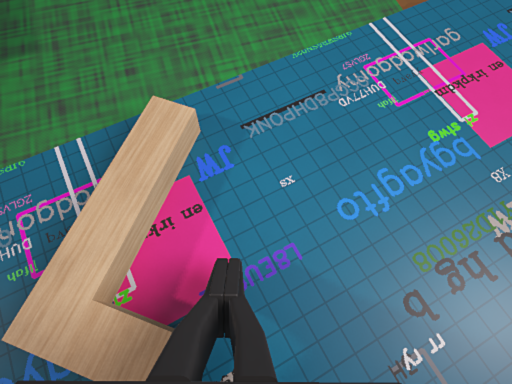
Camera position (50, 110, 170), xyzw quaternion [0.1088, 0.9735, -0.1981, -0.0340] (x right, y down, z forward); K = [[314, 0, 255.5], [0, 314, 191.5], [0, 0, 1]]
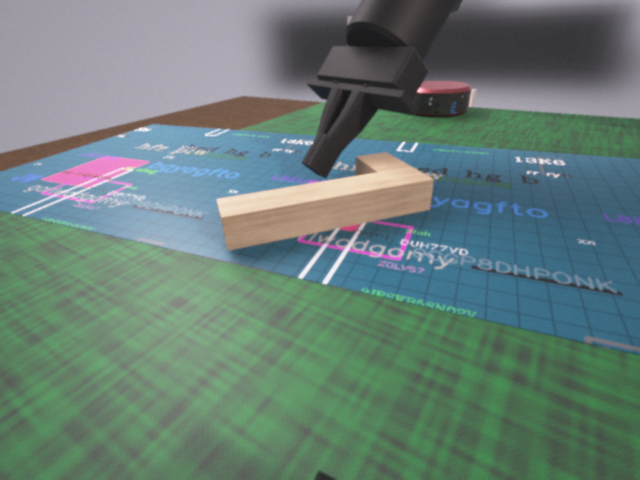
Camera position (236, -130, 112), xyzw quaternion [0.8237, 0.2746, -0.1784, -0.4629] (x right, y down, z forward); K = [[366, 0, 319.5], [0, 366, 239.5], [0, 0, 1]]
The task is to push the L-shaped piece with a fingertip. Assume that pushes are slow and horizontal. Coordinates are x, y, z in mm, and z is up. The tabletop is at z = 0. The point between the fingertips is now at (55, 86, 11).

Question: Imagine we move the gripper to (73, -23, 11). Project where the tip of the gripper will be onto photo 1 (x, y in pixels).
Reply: (165, 106)

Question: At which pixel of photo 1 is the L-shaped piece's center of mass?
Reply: (122, 239)

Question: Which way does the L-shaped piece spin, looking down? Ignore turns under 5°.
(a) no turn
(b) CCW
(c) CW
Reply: b

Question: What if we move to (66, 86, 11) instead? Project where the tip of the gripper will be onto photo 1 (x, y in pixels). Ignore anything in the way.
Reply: (205, 282)

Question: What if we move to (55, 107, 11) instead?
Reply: (237, 322)
